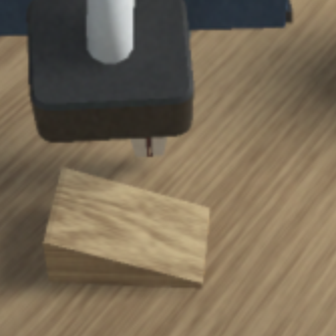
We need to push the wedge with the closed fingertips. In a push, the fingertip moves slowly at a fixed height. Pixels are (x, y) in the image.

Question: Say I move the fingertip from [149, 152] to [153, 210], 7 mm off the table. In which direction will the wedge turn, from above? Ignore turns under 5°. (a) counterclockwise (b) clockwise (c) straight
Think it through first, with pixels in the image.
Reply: In the image, it goes mostly down.
The center of mass is at [112, 232].
The push's line passes right of the center of mass.
Pushing down, right of the center of mass, turns it clockwise.
Answer: b
